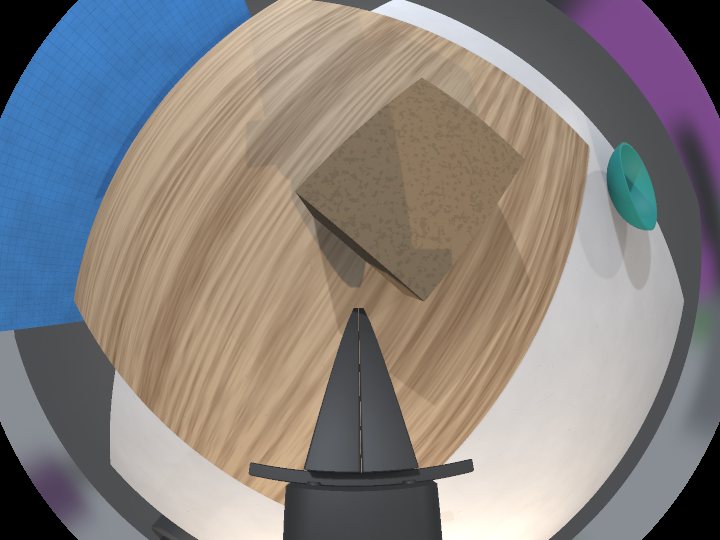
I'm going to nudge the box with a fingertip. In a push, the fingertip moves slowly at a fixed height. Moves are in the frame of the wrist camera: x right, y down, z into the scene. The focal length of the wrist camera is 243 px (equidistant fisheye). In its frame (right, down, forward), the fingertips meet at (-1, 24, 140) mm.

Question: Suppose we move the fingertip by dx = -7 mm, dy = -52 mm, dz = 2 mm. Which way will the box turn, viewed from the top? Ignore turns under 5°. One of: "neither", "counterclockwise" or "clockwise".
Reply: clockwise

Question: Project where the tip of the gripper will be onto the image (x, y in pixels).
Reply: (346, 222)

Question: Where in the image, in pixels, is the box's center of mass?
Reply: (416, 183)

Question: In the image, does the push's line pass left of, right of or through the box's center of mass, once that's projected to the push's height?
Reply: Left of it

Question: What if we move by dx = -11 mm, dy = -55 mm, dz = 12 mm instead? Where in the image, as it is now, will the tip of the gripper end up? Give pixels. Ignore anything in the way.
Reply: (341, 221)

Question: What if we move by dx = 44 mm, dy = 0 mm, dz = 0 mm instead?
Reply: (431, 310)

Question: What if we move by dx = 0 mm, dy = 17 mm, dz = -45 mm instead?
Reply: (358, 371)

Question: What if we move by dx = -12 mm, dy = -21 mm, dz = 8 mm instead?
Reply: (339, 276)

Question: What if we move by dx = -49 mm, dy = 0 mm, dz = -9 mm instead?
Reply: (273, 312)
